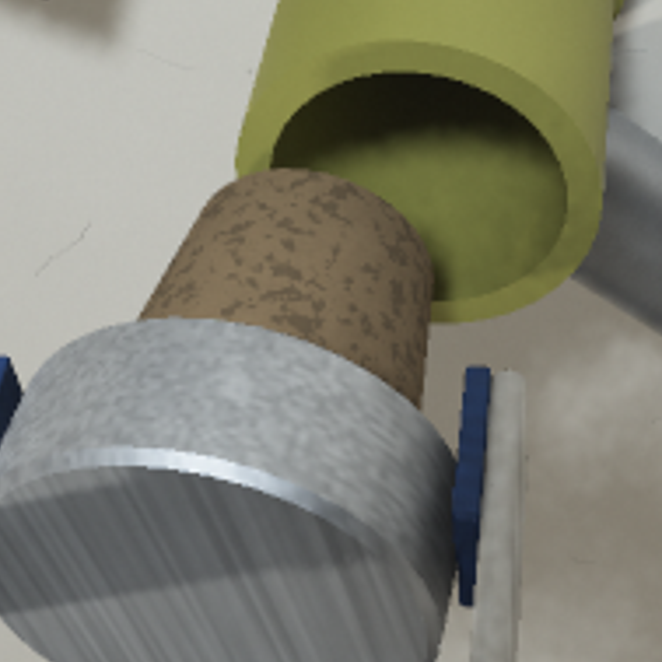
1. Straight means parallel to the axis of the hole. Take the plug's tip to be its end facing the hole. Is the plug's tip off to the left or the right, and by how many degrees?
The right, 4°
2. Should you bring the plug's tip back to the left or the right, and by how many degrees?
The left, 4°
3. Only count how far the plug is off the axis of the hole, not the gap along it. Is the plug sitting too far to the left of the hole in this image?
Yes
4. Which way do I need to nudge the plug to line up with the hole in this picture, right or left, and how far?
Right, 9.0 mm
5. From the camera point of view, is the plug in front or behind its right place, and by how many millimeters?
Behind, 8.3 mm
